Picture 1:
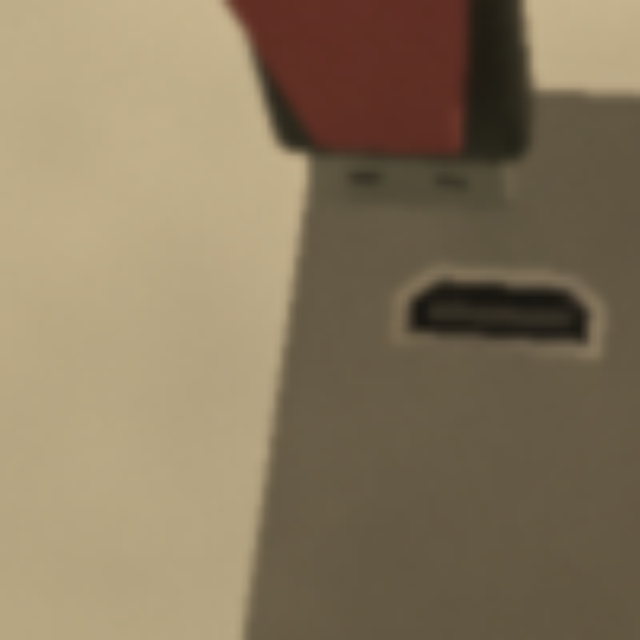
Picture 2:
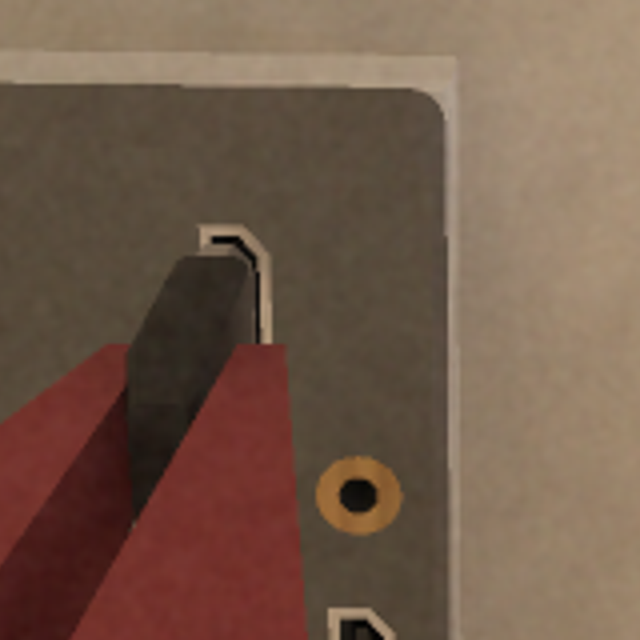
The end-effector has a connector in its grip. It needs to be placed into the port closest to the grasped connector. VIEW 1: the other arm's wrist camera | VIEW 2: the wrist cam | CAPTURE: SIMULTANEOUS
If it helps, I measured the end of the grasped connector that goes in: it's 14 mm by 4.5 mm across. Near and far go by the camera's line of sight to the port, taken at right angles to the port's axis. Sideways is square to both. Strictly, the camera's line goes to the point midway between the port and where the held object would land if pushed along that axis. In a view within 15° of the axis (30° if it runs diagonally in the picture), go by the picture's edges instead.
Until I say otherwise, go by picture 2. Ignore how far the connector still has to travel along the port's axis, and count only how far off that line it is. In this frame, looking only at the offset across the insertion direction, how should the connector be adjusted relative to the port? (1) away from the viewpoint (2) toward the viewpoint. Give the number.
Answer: 1
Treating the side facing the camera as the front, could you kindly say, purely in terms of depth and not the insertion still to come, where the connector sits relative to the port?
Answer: In front of it
